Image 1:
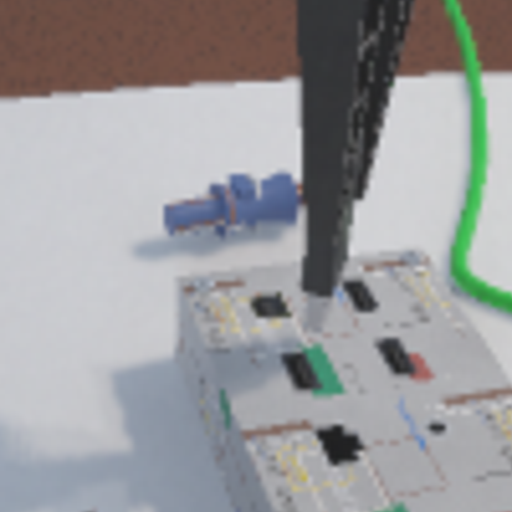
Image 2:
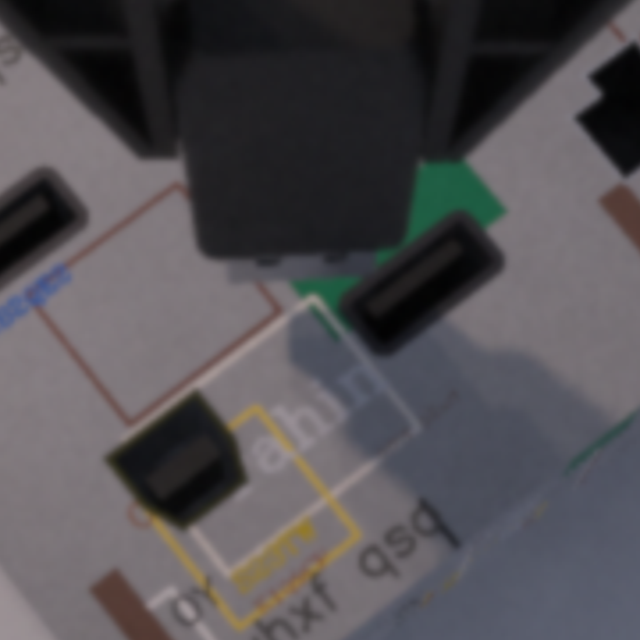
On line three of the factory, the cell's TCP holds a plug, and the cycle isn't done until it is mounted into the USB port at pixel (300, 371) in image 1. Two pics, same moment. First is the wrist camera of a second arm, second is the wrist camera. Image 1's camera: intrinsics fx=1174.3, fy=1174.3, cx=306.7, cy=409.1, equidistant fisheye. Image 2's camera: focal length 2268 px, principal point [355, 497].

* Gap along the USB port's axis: 9.0 mm
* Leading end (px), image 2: [299, 254]
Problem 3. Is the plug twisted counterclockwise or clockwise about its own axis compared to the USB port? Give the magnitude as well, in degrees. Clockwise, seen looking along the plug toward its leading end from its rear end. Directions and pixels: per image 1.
Clockwise, 34 deg
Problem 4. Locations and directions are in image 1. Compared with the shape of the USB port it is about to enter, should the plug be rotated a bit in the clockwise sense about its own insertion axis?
No
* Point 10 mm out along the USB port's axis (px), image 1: [304, 339]
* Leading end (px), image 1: [317, 317]
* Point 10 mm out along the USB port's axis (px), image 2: [428, 248]
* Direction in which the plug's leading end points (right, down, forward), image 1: [-0.10, 0.73, 0.68]
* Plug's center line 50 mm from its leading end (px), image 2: [301, 10]
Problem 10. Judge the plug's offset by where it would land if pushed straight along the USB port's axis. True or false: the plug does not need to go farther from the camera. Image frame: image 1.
True
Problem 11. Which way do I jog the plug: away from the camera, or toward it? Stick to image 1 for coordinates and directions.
toward
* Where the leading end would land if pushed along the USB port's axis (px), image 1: [314, 346]
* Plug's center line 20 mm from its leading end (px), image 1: [326, 250]
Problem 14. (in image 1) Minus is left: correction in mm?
-2.4 mm
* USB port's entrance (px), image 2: [421, 283]
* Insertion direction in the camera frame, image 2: [-0.03, 0.19, 0.98]
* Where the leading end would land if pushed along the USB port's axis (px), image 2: [299, 285]
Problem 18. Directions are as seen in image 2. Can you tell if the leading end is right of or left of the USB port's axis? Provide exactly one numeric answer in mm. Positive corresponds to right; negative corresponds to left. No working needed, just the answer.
-10.4
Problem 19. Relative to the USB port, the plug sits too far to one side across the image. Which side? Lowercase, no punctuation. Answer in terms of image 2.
left
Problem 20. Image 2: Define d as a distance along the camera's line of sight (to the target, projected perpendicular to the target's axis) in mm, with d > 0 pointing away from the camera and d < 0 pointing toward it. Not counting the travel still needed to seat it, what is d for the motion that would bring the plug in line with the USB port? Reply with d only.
1.3
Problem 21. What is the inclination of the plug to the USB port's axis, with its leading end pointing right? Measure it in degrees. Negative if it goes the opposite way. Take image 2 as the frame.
0
